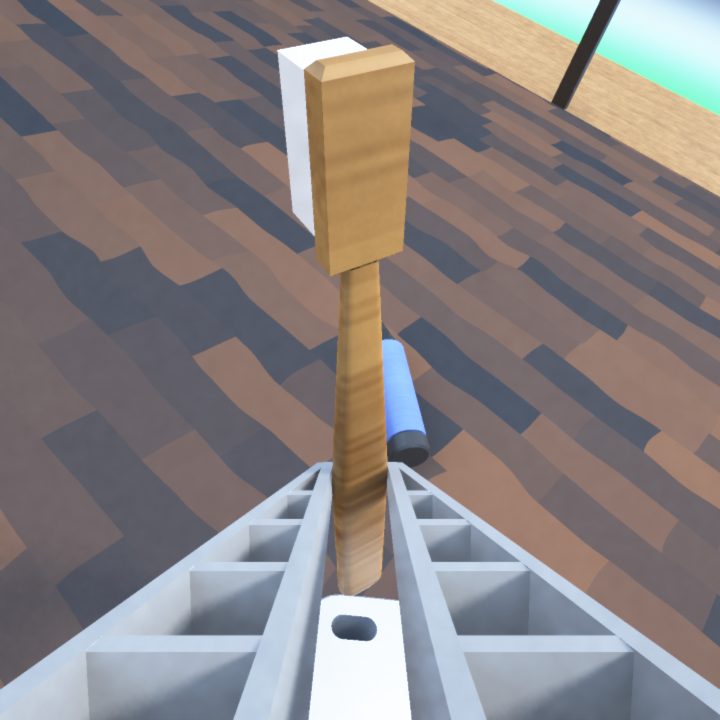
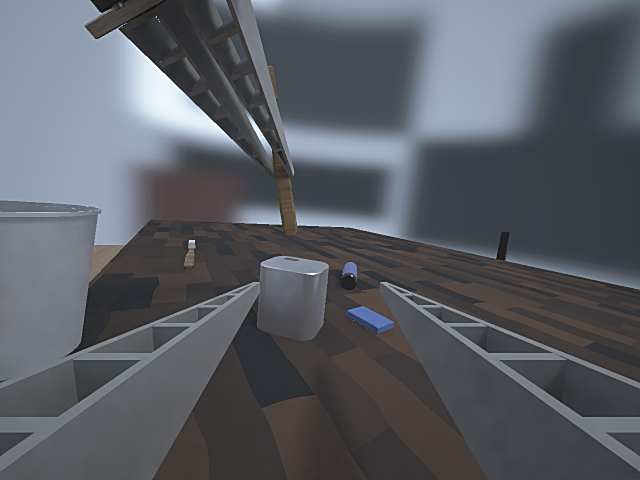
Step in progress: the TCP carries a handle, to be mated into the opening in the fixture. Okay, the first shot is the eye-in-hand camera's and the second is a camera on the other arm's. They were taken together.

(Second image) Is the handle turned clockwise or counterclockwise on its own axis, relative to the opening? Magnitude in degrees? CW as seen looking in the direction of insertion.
counterclockwise, 30°

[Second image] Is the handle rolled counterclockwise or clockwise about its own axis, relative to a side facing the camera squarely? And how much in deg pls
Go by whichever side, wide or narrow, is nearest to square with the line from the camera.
Hard to tell from this view: somewhere between 1° counterclockwise and 33° counterclockwise. A closer look or another angle would help.

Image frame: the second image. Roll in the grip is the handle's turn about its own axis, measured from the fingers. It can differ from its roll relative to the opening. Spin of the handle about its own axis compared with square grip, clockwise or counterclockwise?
counterclockwise

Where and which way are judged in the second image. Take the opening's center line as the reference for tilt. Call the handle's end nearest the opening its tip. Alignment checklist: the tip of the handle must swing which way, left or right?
left

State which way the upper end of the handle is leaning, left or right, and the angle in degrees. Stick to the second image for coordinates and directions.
Left, 13 degrees

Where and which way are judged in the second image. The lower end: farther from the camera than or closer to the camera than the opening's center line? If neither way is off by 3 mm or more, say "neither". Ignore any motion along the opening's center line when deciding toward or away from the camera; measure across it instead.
farther

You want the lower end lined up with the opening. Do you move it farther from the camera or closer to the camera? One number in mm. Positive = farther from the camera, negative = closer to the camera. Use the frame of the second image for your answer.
-5

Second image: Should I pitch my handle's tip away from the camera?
Yes.
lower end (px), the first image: (359, 585)
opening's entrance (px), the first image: (354, 627)
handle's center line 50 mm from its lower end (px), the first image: (359, 482)
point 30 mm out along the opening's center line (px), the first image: (383, 584)
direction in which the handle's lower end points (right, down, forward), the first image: [0.00, 0.69, 0.72]
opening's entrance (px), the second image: (290, 259)
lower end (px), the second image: (291, 234)
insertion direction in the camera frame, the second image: [-0.09, 0.98, 0.15]
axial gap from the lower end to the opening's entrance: 19 mm
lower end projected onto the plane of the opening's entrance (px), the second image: (289, 257)
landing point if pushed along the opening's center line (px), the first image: (343, 612)

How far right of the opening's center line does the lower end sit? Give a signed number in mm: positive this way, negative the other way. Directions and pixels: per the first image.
-3

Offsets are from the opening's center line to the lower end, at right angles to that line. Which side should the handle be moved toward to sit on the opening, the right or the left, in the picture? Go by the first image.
right
